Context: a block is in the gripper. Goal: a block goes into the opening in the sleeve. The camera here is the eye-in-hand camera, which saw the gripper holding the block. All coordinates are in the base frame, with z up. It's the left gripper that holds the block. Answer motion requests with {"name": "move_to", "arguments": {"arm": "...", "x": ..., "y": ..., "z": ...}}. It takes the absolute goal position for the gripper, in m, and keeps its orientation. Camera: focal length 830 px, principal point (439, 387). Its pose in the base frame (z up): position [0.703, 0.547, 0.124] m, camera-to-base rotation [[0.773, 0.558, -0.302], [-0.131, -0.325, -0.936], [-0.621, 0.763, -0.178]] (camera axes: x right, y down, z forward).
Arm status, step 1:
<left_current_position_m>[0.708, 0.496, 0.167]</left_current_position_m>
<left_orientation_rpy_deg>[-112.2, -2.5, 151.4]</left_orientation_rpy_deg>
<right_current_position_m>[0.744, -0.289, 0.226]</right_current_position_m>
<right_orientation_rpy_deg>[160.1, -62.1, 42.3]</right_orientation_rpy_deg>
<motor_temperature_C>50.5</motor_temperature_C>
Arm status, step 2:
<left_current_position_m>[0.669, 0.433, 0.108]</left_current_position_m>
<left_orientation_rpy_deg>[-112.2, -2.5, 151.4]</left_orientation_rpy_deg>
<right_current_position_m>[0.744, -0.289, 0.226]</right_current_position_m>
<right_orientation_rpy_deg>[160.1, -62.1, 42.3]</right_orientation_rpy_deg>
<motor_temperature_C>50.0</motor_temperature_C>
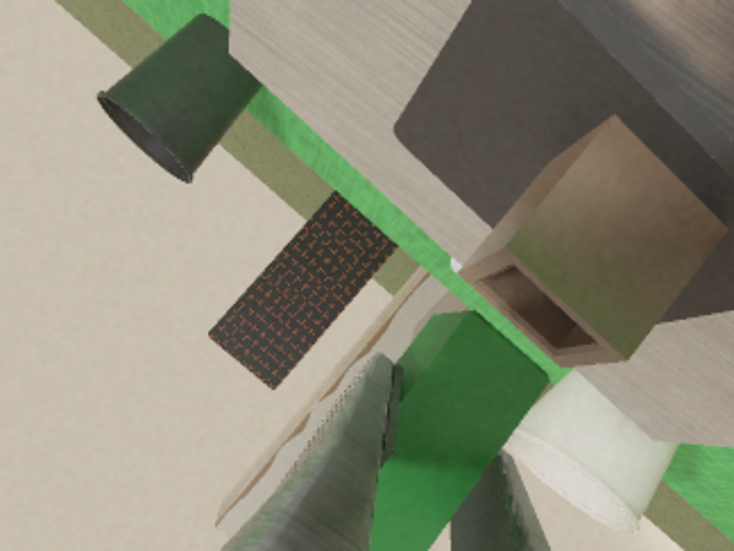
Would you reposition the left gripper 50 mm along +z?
{"name": "move_to", "arguments": {"arm": "left", "x": 0.669, "y": 0.433, "z": 0.158}}

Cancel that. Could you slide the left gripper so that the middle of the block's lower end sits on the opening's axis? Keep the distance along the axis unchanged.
{"name": "move_to", "arguments": {"arm": "left", "x": 0.668, "y": 0.420, "z": 0.108}}
